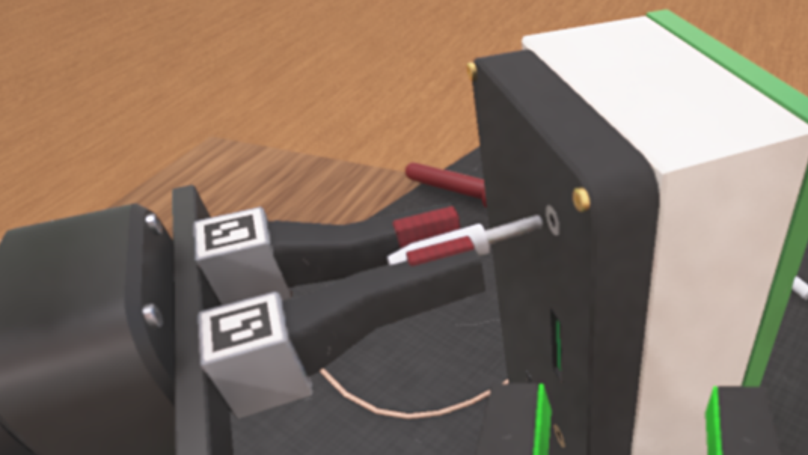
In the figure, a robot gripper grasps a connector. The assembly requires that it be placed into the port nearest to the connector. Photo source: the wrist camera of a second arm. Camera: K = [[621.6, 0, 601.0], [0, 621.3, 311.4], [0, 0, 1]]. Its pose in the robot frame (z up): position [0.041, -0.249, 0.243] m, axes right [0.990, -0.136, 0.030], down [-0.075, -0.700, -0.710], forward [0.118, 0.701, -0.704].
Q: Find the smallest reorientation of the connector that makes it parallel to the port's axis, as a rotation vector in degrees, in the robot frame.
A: [0, -1, -3]
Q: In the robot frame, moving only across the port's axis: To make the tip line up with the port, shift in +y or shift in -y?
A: -y
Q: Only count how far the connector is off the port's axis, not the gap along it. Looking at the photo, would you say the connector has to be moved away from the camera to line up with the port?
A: No
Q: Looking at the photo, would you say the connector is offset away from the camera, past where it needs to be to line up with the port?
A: Yes
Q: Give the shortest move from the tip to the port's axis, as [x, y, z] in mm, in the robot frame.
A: [1.1, -2.9, 1.7]
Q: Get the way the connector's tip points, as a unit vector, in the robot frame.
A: [0.92, 0.38, -0.01]
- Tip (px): (540, 221)
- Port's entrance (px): (552, 220)
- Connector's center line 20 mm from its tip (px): (476, 241)
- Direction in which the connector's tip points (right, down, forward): [0.86, -0.33, 0.39]
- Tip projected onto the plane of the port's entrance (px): (548, 219)
